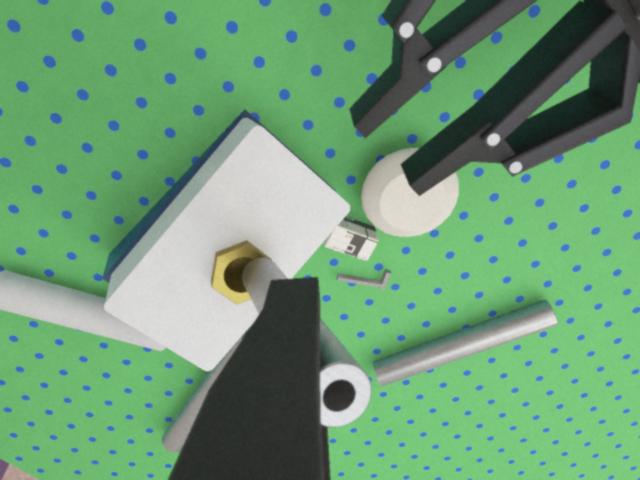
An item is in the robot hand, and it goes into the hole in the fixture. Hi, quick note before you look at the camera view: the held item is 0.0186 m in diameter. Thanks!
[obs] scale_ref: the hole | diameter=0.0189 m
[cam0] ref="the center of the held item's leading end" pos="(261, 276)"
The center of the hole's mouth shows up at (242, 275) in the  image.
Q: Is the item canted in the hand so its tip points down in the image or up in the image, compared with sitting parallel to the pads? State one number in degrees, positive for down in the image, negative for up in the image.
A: 8

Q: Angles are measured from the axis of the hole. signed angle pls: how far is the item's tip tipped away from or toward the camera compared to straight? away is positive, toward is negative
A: +7°

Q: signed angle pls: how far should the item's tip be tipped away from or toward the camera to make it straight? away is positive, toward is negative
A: -7°

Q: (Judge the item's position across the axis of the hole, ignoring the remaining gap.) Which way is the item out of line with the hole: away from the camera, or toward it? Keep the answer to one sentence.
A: It is out of line away from the camera.

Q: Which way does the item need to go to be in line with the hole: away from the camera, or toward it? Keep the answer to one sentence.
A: It needs to go toward the camera.

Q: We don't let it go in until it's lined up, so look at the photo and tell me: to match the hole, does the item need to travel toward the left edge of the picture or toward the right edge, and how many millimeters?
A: Toward the left edge, 8.0 mm

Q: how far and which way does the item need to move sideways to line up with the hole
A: 8.0 mm left
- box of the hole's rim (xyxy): [223, 257, 261, 292]
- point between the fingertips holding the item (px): (299, 328)
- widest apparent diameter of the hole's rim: 39 px
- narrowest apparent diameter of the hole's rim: 35 px
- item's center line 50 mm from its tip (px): (281, 307)
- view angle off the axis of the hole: 23°
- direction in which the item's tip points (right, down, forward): [-0.27, -0.19, 0.94]
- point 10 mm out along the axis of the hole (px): (245, 283)
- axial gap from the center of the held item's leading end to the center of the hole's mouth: 0.36 cm
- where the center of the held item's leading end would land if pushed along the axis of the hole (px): (260, 273)
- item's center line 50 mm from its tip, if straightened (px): (283, 322)
